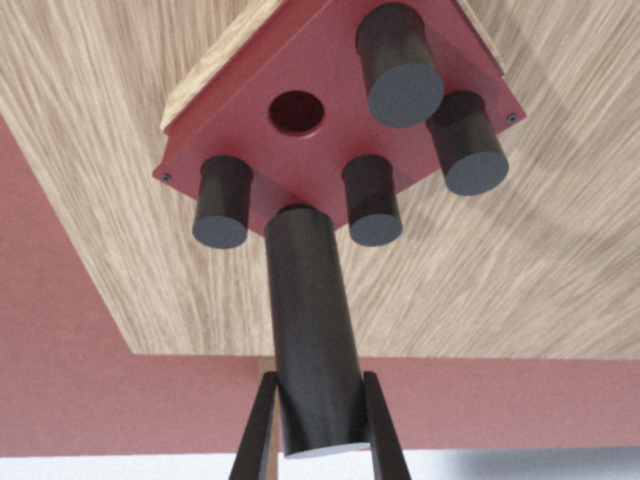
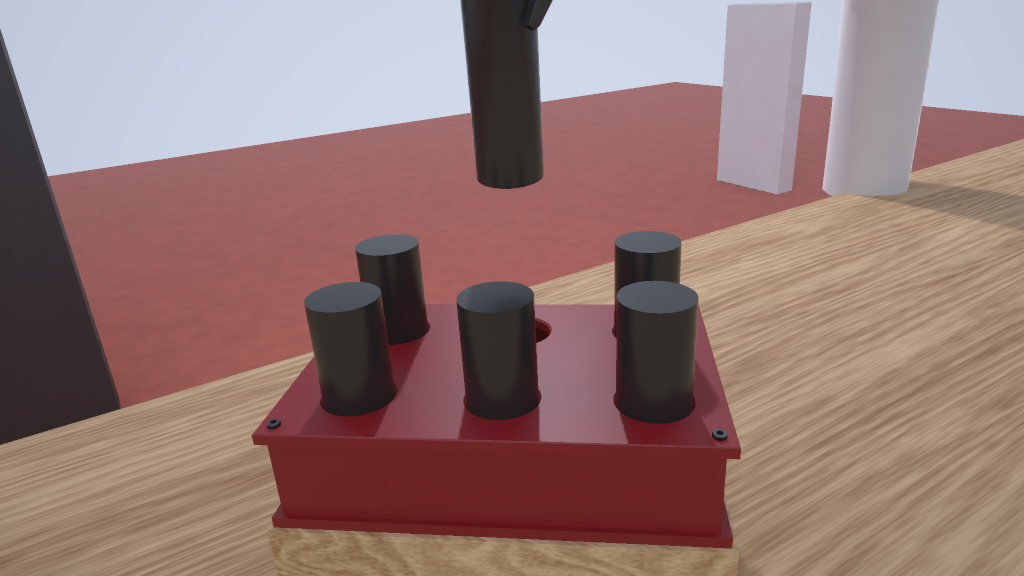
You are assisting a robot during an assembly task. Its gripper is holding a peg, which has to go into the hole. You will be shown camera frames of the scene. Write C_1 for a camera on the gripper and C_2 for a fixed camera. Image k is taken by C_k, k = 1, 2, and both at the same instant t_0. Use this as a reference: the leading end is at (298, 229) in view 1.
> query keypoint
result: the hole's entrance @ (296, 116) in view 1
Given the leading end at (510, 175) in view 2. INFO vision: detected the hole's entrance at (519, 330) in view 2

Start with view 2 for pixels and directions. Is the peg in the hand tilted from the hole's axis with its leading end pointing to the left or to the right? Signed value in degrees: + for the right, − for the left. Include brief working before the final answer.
Leading end at (510, 175)
50 mm back along its center line: (501, 39)
If it were straight, that would be at (502, 36)
The difference has a component of 1.5 px to the left
At about 2.87 px/mm, that's 1.5 / 2.87 = 0.5 mm
Its tail end leans asin(0.5 / 50) = 1° that way, so its leading end points to the right
=> 1
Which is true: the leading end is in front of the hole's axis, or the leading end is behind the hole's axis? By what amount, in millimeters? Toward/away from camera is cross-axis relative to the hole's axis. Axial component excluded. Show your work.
View 2: leading end at (510, 175), hole at (519, 330)
View 1: leading end at (298, 229), hole at (296, 116)
Let g be the gap along the axis, d the offset away from view 2's camera, and s the offset to the right in view 2
s ≈ 0.1 mm
In view 2 it looks 59.0 mm out along the axis: 0.89 g + 0.45 d = 59.0
In view 1 it looks 0.0 mm across the axis (right is positive): -0.8 d + 0.6 s = 0.0
Solving: g = 66.3 mm, d = 0.1 mm
=> Behind, 0.1 mm
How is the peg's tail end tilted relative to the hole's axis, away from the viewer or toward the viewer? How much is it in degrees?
Toward, 8 degrees
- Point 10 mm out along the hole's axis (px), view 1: (297, 130)
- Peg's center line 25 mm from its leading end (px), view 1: (307, 291)
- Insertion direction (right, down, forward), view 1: [-0.04, -0.80, 0.60]
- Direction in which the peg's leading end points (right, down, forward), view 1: [-0.14, -0.85, 0.51]
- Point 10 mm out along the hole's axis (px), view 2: (517, 308)
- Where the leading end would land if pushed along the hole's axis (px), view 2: (519, 330)
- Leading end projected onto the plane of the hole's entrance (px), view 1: (296, 115)
